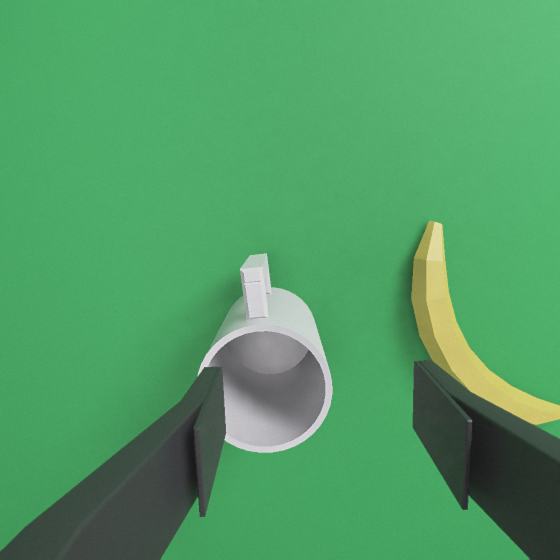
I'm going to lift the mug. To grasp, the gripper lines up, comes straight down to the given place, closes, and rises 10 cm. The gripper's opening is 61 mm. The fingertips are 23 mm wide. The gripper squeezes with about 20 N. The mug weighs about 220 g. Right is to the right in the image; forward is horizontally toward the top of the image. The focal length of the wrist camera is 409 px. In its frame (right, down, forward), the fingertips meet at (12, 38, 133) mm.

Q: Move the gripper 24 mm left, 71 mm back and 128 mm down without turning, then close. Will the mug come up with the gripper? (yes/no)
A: no
